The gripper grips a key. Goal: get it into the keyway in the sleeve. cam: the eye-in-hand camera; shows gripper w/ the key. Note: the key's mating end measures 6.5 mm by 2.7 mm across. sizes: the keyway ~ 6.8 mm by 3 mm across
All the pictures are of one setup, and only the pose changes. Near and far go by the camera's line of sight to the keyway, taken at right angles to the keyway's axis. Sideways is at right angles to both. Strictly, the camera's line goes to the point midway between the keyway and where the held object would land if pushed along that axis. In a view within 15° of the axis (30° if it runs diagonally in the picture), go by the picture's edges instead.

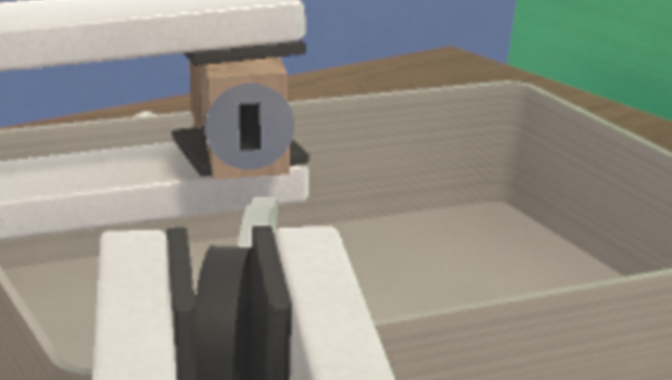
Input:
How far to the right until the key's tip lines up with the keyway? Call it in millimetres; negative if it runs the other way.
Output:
0.9
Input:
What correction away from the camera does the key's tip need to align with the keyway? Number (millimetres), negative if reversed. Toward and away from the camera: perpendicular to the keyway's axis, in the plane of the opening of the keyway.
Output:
-1.9
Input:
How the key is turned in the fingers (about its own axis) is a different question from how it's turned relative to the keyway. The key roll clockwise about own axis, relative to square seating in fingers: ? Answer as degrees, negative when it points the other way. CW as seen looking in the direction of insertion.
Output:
0
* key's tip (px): (266, 204)

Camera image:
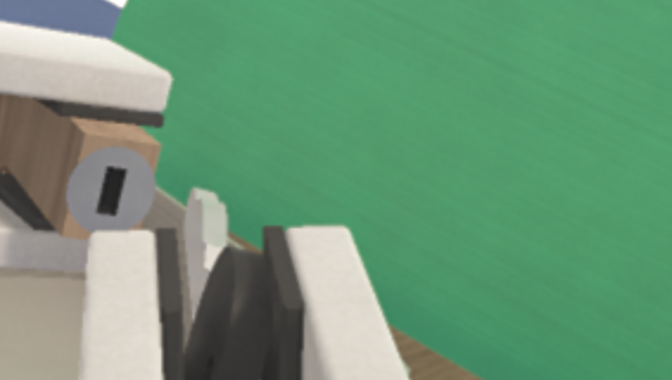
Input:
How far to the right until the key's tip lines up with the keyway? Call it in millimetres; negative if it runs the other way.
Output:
-4.9
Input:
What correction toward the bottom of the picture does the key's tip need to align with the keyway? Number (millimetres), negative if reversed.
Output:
5.4
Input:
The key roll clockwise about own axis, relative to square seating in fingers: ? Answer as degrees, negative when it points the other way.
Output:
17
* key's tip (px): (200, 197)

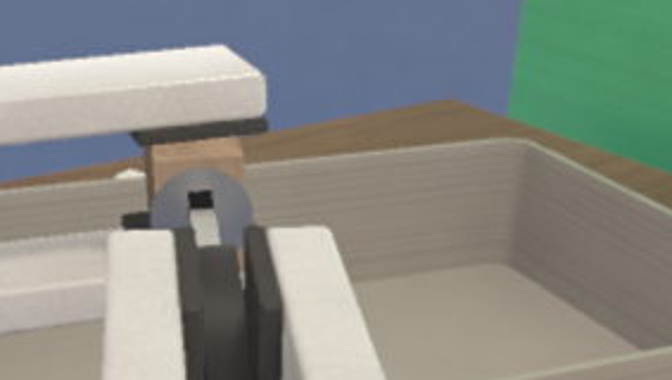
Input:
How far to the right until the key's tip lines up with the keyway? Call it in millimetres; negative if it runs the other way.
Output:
0.0
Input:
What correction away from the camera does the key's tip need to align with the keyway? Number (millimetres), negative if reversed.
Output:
0.0
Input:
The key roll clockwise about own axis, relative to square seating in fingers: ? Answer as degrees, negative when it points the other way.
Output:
-3
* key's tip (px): (201, 217)

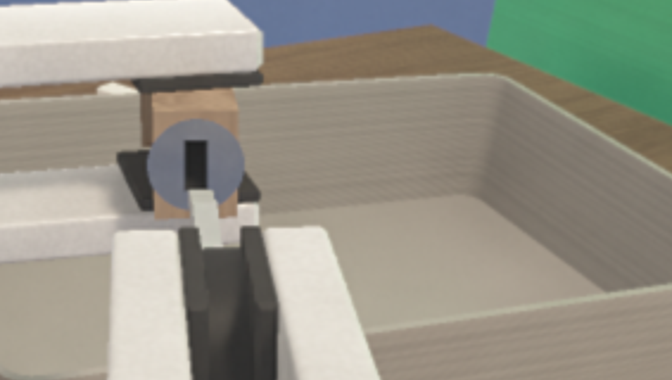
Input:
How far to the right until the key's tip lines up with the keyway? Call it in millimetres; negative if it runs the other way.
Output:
0.0
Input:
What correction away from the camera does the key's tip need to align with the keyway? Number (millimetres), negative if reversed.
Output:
0.0
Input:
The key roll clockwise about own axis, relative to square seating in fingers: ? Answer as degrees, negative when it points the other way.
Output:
0
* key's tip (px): (200, 197)

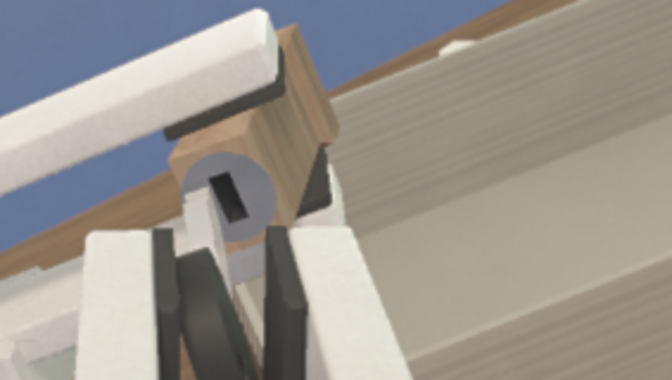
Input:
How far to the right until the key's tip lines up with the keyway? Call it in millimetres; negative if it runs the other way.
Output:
3.2
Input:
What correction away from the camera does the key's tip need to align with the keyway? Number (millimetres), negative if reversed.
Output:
2.8
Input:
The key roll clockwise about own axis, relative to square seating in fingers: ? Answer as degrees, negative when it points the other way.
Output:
-19
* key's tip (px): (199, 197)

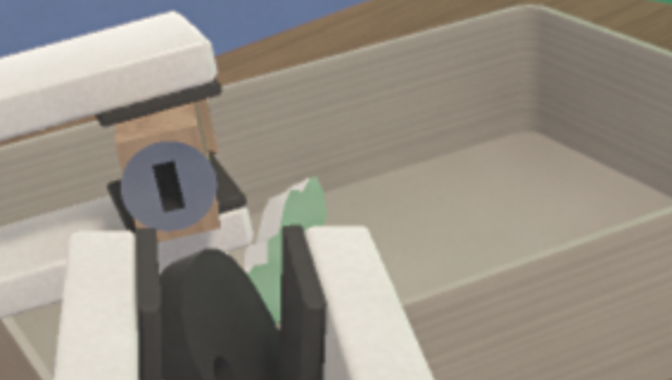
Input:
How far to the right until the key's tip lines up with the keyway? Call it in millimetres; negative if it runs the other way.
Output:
-17.0
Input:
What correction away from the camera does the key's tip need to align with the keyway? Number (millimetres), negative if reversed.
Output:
1.4
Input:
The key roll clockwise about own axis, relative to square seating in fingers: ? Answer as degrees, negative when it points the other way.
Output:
-30
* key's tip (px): (309, 187)

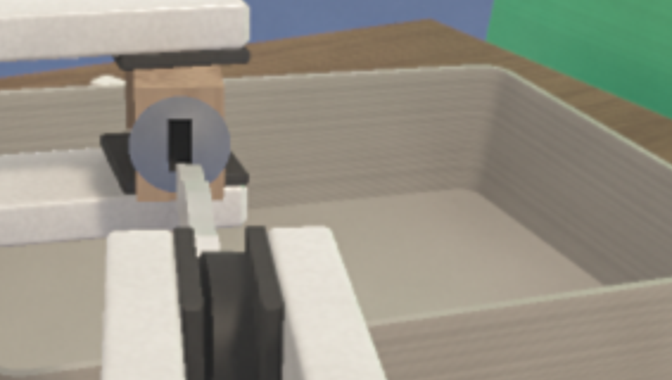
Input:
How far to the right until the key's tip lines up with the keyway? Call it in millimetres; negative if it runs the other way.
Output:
-0.6
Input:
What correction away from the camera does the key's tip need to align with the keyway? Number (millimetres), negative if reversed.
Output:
-1.5
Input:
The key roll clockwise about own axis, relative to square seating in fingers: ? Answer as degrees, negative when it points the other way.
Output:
3
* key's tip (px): (188, 171)

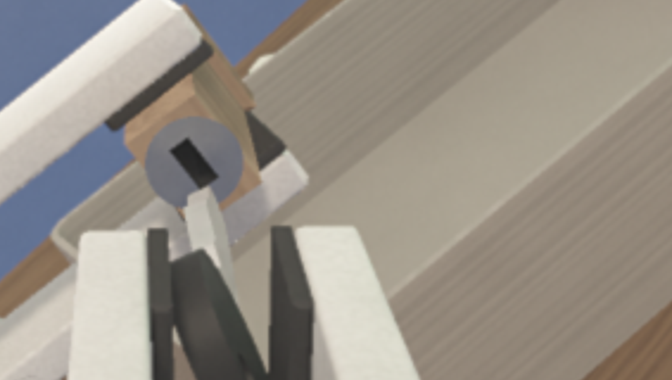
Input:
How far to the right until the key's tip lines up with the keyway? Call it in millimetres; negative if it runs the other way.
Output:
-0.5
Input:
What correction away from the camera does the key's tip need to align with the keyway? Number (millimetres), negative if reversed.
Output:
-1.1
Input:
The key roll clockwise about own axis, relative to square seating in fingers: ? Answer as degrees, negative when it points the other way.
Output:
-25
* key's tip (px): (202, 197)
